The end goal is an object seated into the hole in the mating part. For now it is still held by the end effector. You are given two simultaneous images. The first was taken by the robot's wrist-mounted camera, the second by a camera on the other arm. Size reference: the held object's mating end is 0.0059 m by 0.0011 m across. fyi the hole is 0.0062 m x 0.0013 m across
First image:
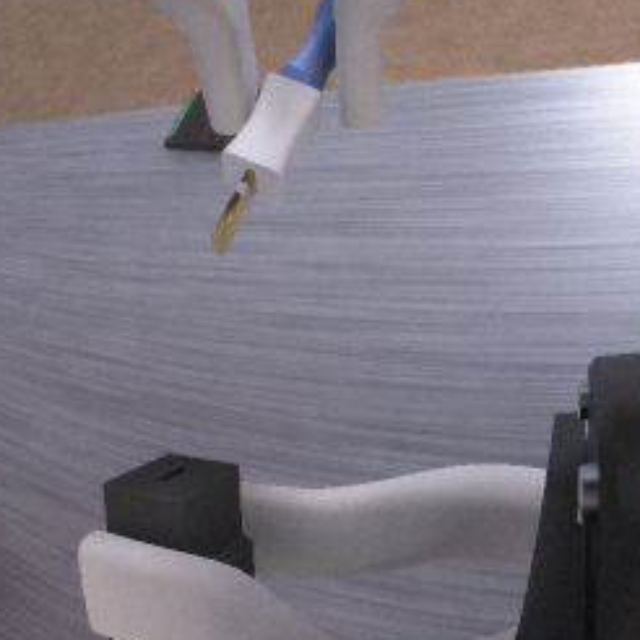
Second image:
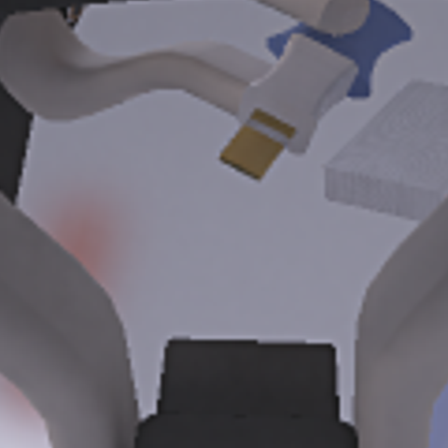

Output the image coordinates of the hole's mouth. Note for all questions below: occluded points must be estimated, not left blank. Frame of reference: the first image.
(174, 473)
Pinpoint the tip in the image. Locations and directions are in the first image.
(217, 247)
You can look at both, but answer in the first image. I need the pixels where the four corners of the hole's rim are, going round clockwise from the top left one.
(157, 479), (181, 466), (189, 468), (166, 481)
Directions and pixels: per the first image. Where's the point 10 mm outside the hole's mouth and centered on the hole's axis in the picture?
(171, 402)
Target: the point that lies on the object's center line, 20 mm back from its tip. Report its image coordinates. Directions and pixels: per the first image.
(284, 118)
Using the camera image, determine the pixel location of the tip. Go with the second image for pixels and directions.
(239, 168)
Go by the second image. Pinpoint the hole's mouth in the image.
(249, 382)
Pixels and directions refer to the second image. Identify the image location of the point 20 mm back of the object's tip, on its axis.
(309, 78)
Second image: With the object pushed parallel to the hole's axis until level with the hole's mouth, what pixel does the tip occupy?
(226, 319)
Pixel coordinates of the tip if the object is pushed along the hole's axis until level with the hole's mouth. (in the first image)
(221, 489)
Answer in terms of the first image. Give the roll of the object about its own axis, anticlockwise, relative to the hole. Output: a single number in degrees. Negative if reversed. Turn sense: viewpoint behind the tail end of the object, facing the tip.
16.3
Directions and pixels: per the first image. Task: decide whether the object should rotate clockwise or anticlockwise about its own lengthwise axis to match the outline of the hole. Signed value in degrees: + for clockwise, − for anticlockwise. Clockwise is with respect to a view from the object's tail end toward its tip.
16.3
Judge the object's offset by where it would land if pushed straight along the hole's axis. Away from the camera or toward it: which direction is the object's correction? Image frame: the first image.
Away from the camera.
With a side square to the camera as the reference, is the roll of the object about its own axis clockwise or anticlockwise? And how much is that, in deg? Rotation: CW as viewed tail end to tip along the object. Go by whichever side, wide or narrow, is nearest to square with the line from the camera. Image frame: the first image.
Clockwise, 15.0°
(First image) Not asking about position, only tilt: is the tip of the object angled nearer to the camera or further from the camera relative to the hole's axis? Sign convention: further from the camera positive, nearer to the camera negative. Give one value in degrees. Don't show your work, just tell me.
-15.4
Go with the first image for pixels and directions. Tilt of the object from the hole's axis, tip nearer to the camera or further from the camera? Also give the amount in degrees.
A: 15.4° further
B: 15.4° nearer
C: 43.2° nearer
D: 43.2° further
B
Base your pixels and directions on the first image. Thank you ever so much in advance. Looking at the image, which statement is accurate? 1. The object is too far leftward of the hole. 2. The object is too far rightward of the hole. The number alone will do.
2
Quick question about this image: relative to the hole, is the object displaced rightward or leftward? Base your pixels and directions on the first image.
It's displaced rightward.
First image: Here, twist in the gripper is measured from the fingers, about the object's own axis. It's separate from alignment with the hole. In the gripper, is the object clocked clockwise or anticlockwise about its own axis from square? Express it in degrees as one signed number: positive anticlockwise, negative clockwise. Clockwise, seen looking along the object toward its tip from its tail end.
4.8
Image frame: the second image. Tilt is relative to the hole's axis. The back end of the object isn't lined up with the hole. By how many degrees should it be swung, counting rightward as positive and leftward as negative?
-24.6°
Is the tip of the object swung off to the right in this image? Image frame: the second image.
No.
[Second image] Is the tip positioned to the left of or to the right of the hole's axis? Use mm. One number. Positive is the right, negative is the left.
-3
